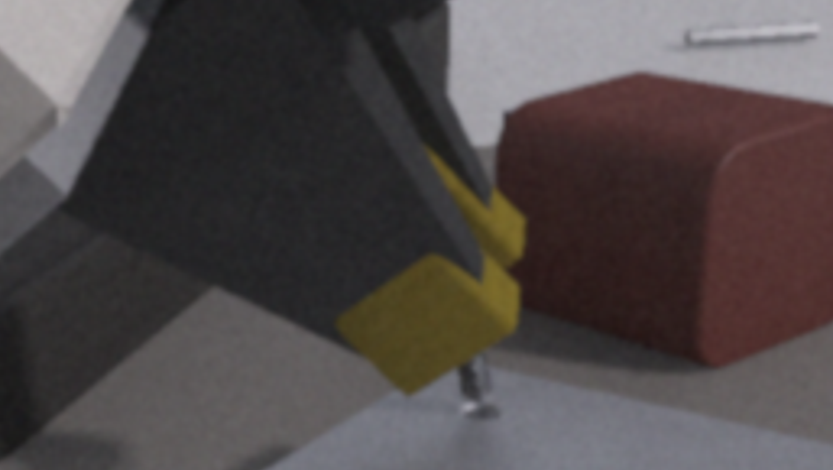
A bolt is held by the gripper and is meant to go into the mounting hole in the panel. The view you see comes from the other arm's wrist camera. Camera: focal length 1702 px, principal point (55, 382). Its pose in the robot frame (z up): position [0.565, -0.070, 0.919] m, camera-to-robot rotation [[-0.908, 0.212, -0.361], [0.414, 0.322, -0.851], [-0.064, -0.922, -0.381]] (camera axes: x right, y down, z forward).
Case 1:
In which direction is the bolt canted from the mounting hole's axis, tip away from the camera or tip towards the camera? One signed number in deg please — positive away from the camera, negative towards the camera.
+12

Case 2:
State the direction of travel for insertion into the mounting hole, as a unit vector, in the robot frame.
[0.00, 0.00, -1.00]

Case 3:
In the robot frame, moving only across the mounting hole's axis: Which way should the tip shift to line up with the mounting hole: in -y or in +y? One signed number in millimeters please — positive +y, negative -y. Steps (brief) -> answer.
Move right ≈ 0.5 mm, along [-0.79, 0.62, 0.00]
Move away from the camera ≈ 0.2 mm, along [-0.62, -0.79, 0.00]
y: 0.5 × 0.62 + 0.2 × -0.79 = 0.2 mm
=> +0.2

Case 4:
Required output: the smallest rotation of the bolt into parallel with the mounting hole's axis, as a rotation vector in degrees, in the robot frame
[3, -16, 0]

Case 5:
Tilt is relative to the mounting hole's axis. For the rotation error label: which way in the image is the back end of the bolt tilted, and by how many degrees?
Left, 11°

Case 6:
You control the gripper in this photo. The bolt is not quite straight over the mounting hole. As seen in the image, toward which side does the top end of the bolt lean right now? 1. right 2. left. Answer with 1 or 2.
2

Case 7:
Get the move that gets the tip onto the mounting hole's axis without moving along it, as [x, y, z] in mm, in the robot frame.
[-0.5, 0.2, 0.0]

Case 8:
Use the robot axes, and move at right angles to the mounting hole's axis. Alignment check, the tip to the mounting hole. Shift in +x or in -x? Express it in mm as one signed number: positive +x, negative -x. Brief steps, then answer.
Move right ≈ 0.5 mm, along [-0.79, 0.62, 0.00]
Move away from the camera ≈ 0.2 mm, along [-0.62, -0.79, 0.00]
x: 0.5 × -0.79 + 0.2 × -0.62 = -0.5 mm
=> -0.5
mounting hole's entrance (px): (481, 411)
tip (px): (477, 394)
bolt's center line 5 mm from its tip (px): (471, 362)
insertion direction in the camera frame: [0.06, 0.92, 0.38]
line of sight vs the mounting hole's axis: 66°
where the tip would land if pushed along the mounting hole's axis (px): (477, 412)
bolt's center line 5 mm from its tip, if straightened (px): (478, 358)
